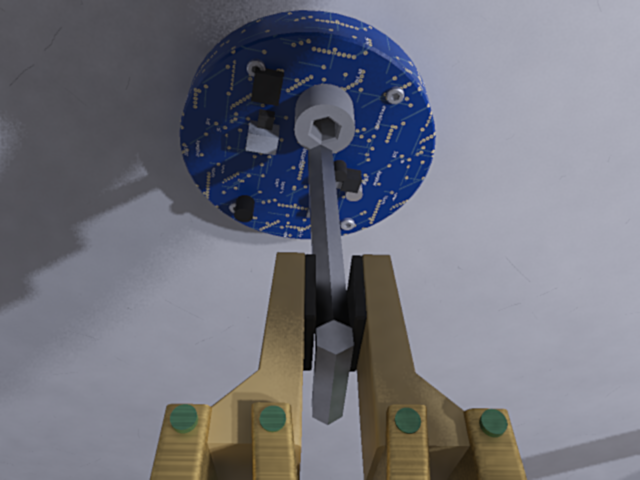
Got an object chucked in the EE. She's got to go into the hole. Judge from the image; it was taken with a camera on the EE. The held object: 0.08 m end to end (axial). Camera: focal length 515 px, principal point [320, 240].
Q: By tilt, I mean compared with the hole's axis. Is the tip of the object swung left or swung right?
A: It's swung left.

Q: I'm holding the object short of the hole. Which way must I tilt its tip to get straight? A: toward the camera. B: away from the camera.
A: A

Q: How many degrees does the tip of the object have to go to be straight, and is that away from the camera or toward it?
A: 4°, toward the camera

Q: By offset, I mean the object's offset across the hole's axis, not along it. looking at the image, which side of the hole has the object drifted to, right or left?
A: left

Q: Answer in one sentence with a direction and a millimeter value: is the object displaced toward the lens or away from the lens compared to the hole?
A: It is displaced 6.4 mm away from the lens.

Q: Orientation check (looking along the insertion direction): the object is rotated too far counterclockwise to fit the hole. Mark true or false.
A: True

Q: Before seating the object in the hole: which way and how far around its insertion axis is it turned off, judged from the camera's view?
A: counterclockwise 10°

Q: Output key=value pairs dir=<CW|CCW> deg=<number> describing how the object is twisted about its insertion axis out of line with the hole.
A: dir=CCW deg=10
